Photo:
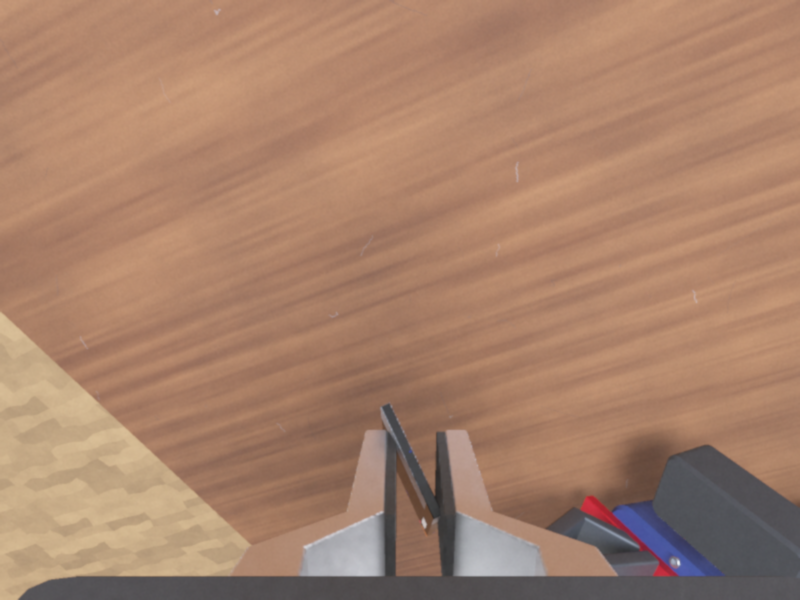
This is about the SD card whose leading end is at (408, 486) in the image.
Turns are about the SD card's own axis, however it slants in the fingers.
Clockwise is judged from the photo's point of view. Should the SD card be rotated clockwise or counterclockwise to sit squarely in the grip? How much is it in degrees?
clockwise, 25°

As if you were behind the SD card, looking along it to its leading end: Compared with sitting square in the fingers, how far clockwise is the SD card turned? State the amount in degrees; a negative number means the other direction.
-25
